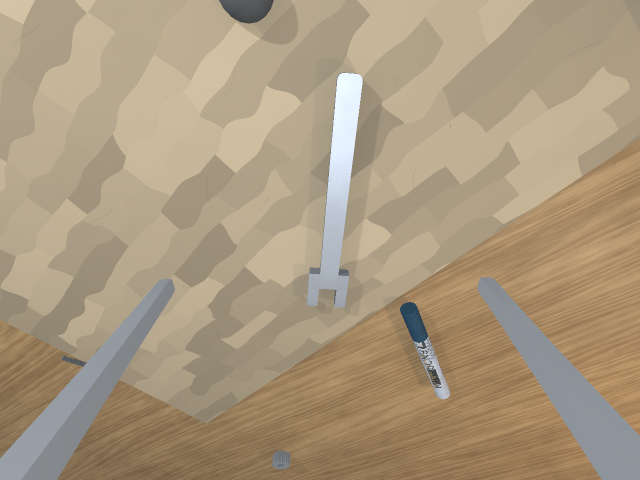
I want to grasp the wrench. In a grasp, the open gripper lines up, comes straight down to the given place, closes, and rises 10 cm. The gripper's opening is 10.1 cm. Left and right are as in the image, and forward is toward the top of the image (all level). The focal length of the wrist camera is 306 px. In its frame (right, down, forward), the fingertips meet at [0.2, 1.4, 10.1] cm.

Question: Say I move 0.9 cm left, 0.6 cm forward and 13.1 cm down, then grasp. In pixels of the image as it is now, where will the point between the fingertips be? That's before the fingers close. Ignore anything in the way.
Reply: [310, 158]

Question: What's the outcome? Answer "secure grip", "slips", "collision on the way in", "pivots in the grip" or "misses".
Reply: misses
